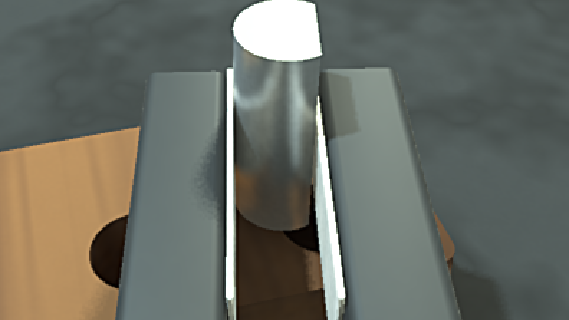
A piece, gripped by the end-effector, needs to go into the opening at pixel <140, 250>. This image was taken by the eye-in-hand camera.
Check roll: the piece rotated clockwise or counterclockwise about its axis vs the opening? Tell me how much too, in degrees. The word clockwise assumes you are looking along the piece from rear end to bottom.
Clockwise, 15°

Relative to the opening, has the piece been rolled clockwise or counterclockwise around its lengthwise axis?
Clockwise

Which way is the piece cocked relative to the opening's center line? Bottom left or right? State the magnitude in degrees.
Left, 1°

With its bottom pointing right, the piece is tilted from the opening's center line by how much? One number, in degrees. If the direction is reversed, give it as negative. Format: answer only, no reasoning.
-1

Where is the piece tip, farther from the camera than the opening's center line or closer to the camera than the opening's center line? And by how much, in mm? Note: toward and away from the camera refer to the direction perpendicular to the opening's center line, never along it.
Farther, 7.2 mm

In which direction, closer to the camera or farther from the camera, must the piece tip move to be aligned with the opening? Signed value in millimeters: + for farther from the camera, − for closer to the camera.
-7.2

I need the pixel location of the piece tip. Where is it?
(279, 196)

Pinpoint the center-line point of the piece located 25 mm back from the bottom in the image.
(286, 44)

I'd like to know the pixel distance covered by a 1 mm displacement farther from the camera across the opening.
6.0

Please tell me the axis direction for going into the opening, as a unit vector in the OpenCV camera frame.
[0.05, 0.81, 0.59]

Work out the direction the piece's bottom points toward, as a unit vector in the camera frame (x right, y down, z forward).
[0.03, 0.81, 0.59]

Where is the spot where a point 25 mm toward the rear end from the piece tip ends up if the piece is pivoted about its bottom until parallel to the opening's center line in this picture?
(282, 44)

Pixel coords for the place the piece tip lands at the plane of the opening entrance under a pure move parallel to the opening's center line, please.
(279, 202)

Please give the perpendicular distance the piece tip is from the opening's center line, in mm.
19.9 mm
